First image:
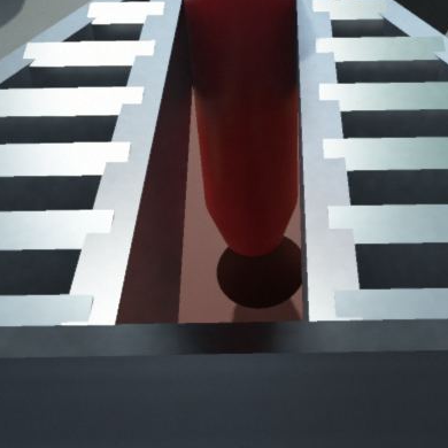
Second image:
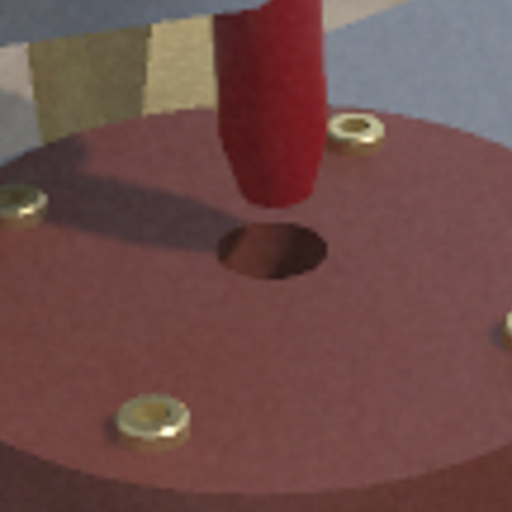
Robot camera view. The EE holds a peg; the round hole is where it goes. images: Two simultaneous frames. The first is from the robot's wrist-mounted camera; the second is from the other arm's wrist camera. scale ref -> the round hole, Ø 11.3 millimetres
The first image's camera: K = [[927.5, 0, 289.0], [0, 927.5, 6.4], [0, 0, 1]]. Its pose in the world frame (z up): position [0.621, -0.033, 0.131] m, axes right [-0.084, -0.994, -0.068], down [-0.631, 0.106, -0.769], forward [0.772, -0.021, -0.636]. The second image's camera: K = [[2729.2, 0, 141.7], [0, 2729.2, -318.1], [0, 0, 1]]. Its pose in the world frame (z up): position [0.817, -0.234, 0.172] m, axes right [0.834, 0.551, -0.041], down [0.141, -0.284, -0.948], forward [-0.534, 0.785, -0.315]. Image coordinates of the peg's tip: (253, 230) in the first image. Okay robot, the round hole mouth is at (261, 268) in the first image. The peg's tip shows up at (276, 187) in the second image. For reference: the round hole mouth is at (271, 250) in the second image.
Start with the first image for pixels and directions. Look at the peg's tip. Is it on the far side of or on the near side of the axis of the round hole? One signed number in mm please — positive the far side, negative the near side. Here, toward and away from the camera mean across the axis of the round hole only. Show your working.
The first image: bottom at (253, 230), round hole at (261, 268)
The second image: bottom at (276, 187), round hole at (271, 250)
Let g be the gap along the axis, d the offset away from the first image's camera, and s the offset to the right in the first image
s ≈ -0.3 mm
In the first image it looks 4.6 mm out along the axis: 0.57 g + 0.82 d = 4.6
In the second image it looks 6.0 mm out along the axis: 0.86 g - 0.24 d - 0.44 s = 6.0
Solving: g = 7.0 mm, d = 0.7 mm
So: 0.7

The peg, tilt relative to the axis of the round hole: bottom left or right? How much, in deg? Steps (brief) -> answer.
Bottom at (253, 230)
30 mm back along its center line: (243, 44)
If it were straight, that would be at (225, 47)
The difference has a component of 17.4 px right
At about 9.94 px/mm, that's 17.4 / 9.94 = 1.8 mm
Its back end leans asin(1.8 / 30) = 3° that way, so its bottom points left
So: left, 3 degrees

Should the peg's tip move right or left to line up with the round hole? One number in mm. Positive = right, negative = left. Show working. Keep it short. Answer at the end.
Bottom at (253, 230), round hole at (261, 268)
Gap along the axis ≈ 7.0 mm
Pushed straight in, it lands at (258, 264)
Its miss has a component of 2.1 px left
Scale that way ≈ 7.97 px/mm
Offset = 2.1 / 7.97 = 0.3 mm
So: 0.3

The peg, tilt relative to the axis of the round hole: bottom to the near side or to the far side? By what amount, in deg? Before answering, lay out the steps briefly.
If it were straight, the peg would be seen about 37° from end-on
It's seen about 38° from end-on
Its back end leans 38 - 37 = 1° to the far side, so its bottom points to the near side
So: near side, 1 degree
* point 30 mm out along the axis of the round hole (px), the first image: (236, 100)
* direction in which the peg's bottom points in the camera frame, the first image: [0.01, 0.78, 0.63]
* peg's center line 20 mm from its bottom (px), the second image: (266, 9)
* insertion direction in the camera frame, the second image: [0.04, 0.95, 0.31]
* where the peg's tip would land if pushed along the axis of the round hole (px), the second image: (278, 250)

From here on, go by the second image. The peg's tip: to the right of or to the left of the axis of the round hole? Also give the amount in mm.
right, 0.7 mm
